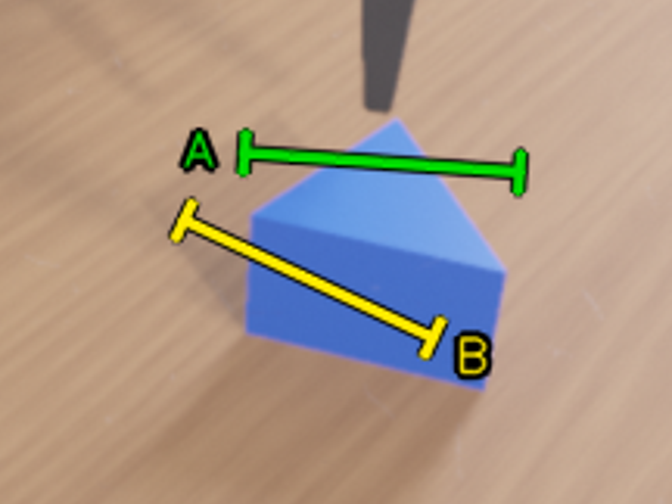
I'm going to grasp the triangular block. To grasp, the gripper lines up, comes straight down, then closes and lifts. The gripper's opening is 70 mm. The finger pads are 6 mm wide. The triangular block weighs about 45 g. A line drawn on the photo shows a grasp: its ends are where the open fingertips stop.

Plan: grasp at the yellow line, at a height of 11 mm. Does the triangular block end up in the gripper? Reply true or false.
false
